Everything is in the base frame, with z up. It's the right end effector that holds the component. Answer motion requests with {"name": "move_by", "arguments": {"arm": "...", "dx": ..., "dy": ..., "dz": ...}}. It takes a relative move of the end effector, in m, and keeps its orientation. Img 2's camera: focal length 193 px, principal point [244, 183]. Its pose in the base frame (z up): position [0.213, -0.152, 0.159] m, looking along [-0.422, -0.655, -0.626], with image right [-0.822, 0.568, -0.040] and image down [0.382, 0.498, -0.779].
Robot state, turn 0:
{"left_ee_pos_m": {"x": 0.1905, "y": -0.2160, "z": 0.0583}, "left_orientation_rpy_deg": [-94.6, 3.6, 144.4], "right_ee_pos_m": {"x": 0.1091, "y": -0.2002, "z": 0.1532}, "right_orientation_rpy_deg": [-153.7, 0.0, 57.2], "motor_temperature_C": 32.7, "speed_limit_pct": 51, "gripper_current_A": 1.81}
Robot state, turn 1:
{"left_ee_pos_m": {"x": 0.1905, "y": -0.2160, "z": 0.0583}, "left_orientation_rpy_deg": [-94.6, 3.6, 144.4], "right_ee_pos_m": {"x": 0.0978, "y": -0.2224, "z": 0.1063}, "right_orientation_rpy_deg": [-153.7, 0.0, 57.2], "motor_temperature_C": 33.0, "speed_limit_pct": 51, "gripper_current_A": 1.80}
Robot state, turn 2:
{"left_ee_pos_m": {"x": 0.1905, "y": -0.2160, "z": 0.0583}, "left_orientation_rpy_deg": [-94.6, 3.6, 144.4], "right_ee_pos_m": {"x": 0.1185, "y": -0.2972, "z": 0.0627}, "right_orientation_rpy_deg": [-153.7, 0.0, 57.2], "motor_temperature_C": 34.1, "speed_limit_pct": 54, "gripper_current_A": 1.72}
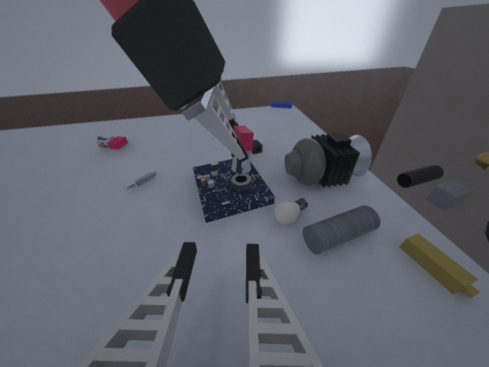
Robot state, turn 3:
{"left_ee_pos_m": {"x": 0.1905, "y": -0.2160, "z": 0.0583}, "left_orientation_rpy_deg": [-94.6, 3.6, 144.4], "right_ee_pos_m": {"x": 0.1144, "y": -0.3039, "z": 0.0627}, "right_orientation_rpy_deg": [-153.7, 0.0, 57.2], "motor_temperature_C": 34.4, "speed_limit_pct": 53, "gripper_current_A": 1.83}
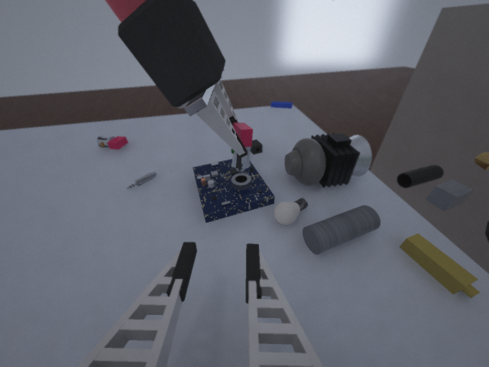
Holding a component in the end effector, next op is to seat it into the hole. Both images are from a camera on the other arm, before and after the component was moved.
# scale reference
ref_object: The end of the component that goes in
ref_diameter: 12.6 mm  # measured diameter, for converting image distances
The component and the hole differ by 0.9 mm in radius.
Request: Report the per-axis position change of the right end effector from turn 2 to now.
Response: {"x": -0.0041, "y": -0.0067, "z": 0.0000}
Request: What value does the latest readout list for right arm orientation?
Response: [-153.7, 0.0, 57.2]
